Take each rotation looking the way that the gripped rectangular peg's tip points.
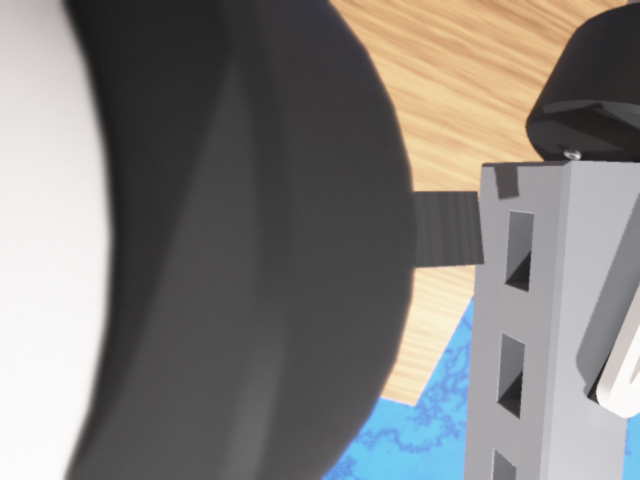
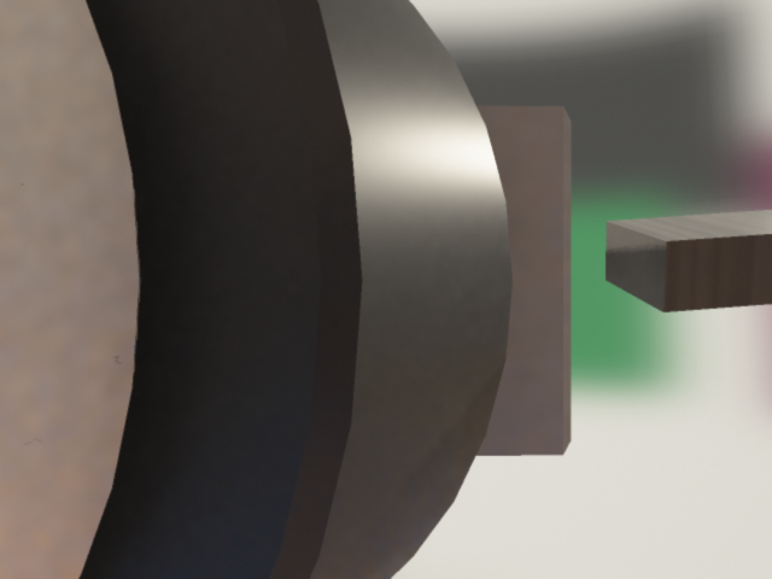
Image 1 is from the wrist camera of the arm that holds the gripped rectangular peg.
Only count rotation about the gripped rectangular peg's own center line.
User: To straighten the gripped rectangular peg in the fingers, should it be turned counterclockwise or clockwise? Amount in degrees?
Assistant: clockwise, 6°
